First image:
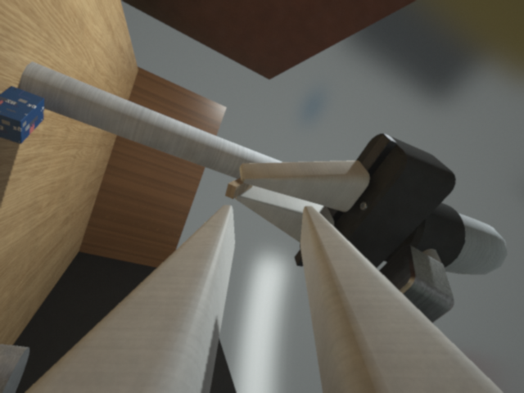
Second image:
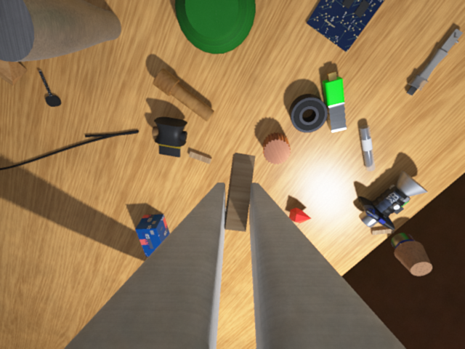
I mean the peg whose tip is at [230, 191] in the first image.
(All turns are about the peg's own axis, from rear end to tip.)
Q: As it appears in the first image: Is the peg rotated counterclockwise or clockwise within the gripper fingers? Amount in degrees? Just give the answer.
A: Counterclockwise, 11 degrees
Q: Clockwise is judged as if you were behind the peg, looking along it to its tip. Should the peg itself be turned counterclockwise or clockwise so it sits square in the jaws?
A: Counterclockwise
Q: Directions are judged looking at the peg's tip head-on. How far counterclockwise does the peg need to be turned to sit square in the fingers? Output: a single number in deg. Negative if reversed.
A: -11
